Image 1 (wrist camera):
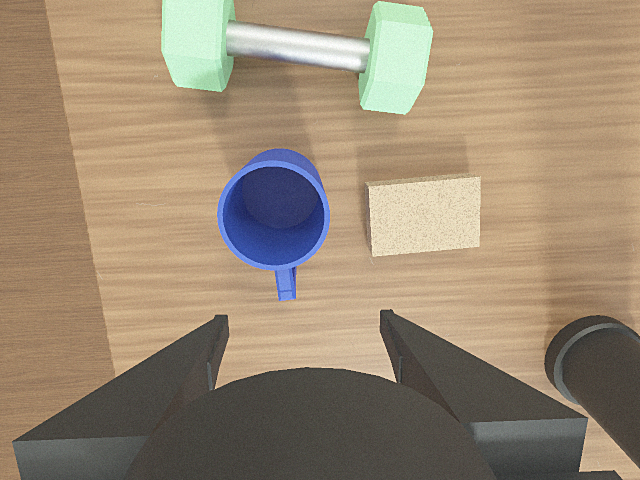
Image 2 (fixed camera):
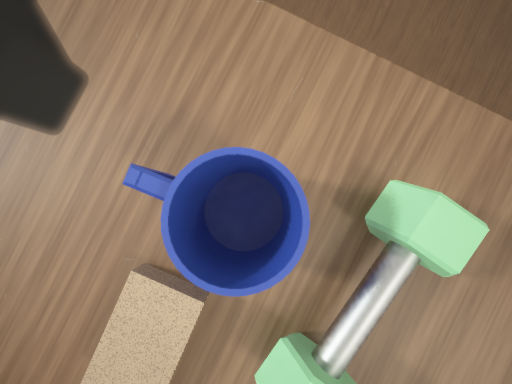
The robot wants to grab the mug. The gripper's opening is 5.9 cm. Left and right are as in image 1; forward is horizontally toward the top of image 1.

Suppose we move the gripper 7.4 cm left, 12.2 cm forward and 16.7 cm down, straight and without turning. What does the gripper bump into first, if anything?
Nothing
